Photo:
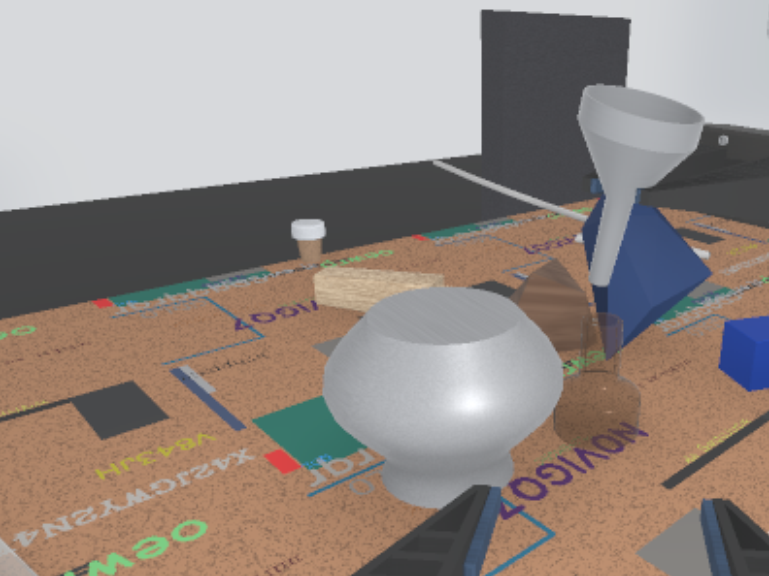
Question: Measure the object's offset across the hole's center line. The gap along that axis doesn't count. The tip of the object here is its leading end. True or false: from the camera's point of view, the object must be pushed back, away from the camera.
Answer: False
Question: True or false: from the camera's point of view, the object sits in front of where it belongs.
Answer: False
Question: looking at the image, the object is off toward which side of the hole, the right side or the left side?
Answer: the left side
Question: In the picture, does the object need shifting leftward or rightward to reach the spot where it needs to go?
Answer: It needs shifting rightward.
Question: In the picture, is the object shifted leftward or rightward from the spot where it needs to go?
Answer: It's shifted leftward.
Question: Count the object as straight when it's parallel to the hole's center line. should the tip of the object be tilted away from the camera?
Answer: no
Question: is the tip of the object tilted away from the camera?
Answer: yes
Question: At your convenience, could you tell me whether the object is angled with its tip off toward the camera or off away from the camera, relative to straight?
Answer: Away
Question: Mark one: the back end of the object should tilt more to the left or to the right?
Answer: left
